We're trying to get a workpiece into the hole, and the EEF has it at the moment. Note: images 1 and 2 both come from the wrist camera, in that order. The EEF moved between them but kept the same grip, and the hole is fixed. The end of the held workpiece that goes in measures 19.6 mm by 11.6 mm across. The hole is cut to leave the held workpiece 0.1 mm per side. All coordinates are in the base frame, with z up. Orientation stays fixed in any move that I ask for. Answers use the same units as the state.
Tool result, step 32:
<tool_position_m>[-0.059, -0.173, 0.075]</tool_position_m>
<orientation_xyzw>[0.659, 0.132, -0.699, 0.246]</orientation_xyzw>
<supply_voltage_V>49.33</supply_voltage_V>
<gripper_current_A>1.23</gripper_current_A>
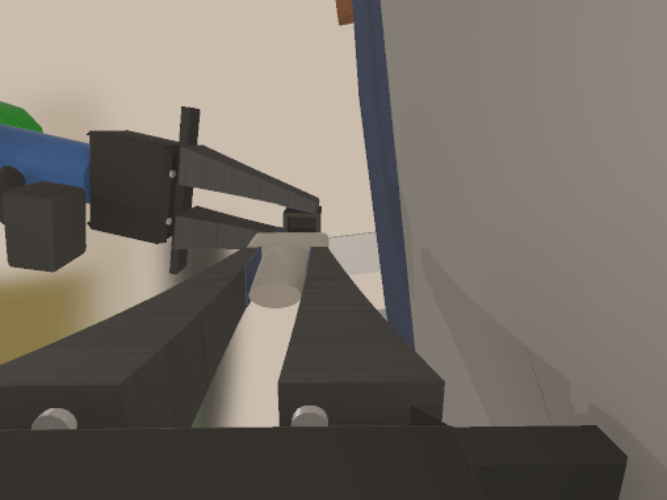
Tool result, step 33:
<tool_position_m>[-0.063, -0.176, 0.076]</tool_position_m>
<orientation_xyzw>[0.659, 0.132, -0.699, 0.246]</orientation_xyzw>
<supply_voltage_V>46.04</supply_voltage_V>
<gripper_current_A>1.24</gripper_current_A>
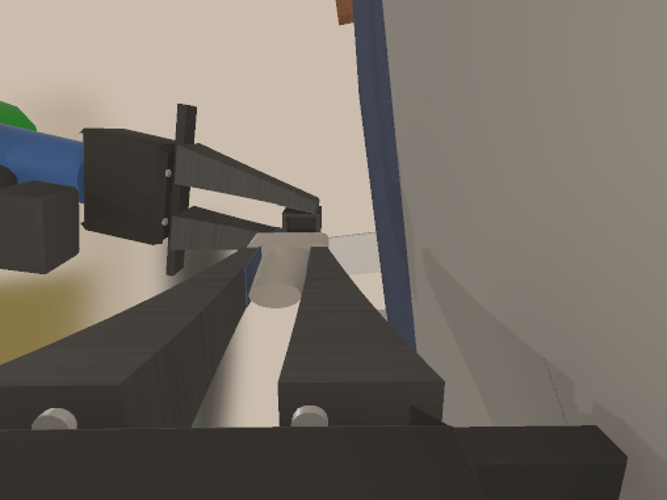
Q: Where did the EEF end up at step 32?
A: [-0.059, -0.173, 0.075]

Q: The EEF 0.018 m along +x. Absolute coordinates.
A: [-0.045, -0.176, 0.076]
